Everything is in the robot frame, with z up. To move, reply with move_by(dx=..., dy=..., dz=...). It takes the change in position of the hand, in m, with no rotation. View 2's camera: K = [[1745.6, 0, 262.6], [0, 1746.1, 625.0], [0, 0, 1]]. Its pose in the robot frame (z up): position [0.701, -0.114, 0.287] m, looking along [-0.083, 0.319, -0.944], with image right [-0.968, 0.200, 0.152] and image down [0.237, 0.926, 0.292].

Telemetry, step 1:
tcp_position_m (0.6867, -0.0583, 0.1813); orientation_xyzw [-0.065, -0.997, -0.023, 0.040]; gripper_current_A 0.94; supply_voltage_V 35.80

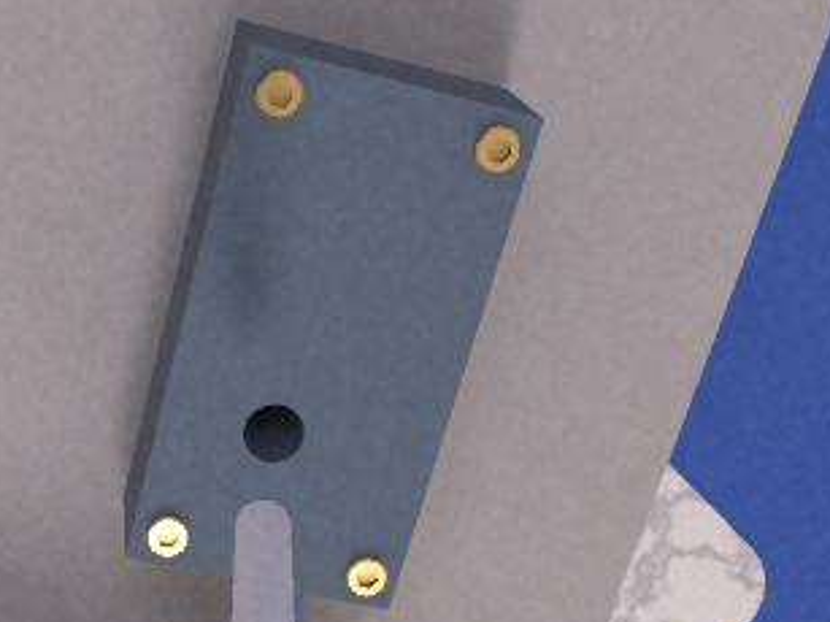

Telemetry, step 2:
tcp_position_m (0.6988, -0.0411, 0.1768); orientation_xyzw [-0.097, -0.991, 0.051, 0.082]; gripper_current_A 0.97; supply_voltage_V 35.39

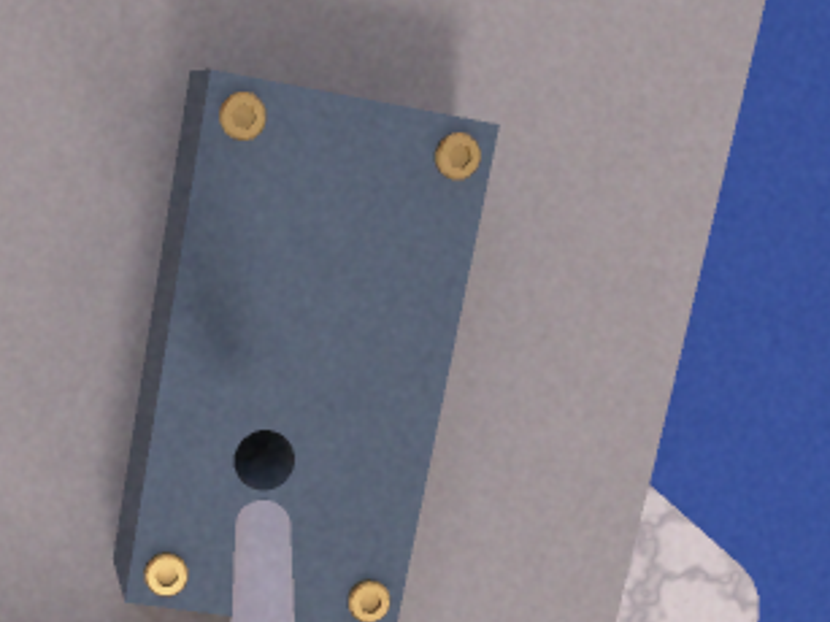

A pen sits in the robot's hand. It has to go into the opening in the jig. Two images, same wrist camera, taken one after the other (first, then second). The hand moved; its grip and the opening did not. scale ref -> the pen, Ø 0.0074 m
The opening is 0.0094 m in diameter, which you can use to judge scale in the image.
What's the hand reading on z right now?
0.1768
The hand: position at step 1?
(0.6867, -0.0583, 0.1813)
